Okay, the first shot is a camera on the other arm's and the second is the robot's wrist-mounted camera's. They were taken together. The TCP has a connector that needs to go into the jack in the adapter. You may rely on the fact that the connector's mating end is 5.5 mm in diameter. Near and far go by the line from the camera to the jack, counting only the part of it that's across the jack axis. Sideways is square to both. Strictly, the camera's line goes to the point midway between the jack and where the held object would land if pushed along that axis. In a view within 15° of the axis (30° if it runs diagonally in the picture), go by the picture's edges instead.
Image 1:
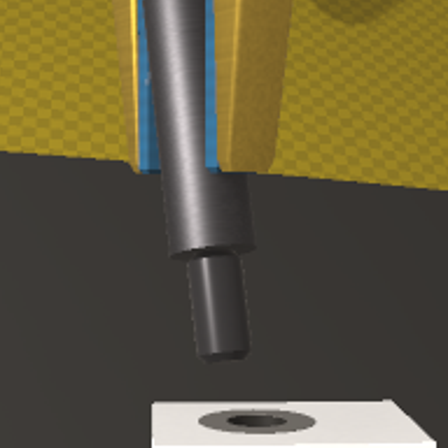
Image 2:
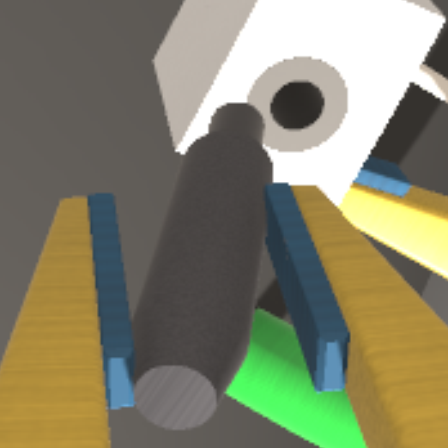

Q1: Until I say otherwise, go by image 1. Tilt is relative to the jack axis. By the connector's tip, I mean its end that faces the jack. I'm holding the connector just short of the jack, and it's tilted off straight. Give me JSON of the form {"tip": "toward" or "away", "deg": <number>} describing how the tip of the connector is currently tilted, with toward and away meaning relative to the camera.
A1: {"tip": "toward", "deg": 12}
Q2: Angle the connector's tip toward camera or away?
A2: away
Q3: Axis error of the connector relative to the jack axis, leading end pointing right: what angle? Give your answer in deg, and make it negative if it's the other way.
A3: 7
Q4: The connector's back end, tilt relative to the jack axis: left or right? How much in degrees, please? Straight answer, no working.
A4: 7° left
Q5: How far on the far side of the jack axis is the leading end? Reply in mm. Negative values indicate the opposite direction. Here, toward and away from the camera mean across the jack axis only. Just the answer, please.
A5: 6
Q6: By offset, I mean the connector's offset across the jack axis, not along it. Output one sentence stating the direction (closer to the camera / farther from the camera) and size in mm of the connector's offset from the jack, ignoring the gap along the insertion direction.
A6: The connector is 6 mm farther from the camera.
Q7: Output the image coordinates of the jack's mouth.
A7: (257, 421)
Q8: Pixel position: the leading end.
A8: (225, 362)
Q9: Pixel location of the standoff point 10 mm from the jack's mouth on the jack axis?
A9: (258, 315)
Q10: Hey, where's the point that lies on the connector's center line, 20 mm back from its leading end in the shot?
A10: (203, 165)
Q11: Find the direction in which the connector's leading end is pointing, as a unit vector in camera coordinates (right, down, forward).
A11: [0.10, 0.98, -0.15]
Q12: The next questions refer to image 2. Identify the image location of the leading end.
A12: (237, 122)
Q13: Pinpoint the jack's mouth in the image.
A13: (297, 105)
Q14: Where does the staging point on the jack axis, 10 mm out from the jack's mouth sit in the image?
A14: (317, 147)
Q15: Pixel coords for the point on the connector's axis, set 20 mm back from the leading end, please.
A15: (216, 220)
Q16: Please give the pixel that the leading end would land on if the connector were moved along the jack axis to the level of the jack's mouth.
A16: (230, 104)
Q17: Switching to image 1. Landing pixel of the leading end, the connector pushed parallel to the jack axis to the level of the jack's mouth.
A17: (225, 407)
